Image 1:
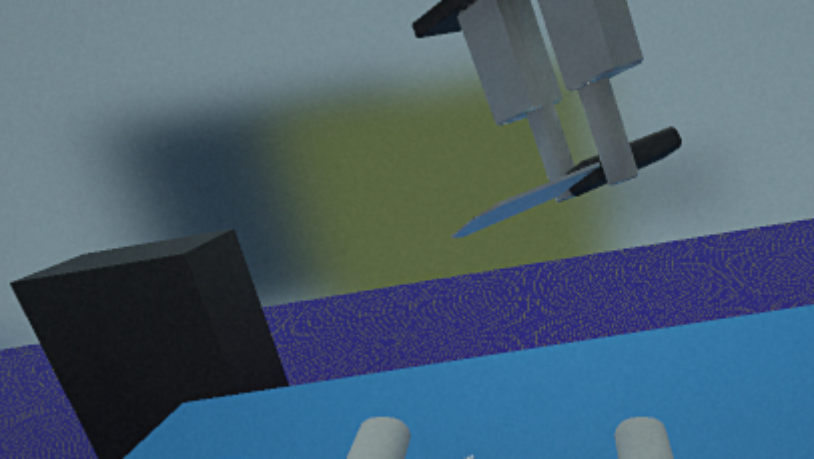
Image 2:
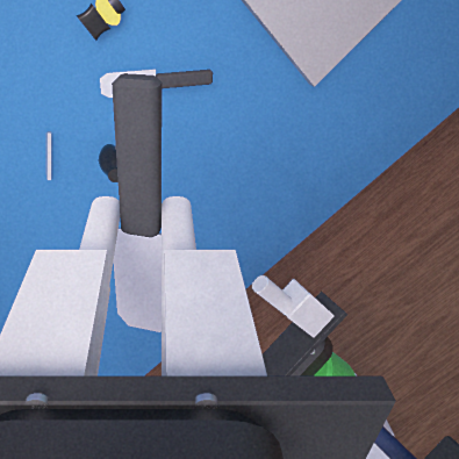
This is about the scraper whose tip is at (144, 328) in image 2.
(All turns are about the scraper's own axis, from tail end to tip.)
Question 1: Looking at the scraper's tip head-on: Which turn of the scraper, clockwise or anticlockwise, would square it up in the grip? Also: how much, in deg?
13° clockwise

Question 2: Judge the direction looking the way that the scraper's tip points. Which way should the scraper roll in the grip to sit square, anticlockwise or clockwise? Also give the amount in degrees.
13° anticlockwise

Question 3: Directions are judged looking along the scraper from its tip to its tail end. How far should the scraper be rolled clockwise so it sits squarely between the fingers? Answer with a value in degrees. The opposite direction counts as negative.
13

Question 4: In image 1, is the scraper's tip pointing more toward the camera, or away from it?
Toward
